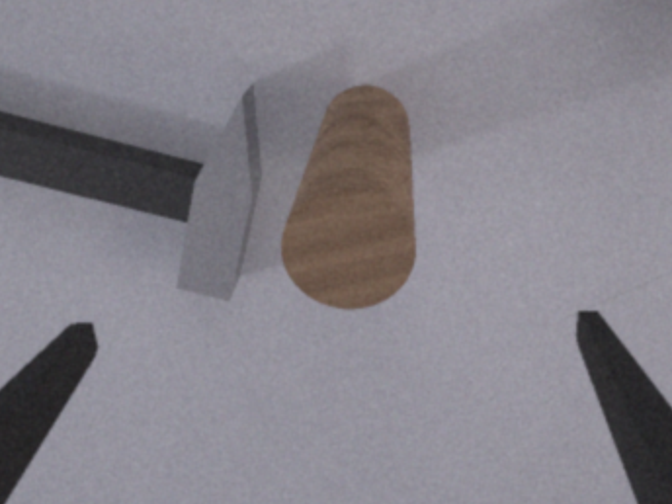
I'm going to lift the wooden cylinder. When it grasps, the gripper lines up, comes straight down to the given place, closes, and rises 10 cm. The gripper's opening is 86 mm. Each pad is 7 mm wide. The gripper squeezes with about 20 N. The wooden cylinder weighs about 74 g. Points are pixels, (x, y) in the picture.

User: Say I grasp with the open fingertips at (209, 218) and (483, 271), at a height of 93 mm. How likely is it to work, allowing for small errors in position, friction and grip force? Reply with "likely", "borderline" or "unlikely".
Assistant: borderline
